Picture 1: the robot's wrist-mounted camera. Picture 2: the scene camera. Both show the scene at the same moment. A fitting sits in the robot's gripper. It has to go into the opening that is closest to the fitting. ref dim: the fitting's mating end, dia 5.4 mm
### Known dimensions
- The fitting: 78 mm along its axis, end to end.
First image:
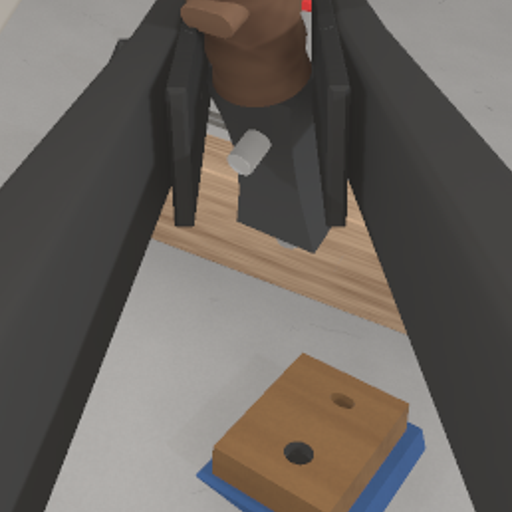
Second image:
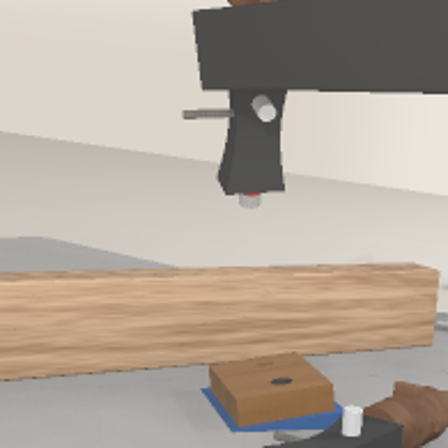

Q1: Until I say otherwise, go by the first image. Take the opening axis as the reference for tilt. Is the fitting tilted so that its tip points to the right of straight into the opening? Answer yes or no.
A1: yes
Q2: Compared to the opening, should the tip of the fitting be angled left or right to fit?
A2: Left.
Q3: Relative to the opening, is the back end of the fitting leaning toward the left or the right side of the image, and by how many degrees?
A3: Toward the left side, 8 degrees
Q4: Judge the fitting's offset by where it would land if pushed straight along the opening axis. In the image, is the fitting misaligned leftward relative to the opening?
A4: Yes
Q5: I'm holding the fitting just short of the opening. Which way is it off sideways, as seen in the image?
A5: Left.
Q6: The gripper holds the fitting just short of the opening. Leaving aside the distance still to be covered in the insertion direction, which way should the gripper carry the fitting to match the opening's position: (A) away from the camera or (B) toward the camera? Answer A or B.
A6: B
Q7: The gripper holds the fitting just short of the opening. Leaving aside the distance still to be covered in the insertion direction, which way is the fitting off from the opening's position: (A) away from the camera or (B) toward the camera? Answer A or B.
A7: A
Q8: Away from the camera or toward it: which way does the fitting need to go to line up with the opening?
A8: toward
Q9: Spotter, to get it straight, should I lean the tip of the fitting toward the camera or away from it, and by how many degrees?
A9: Toward the camera, 20°
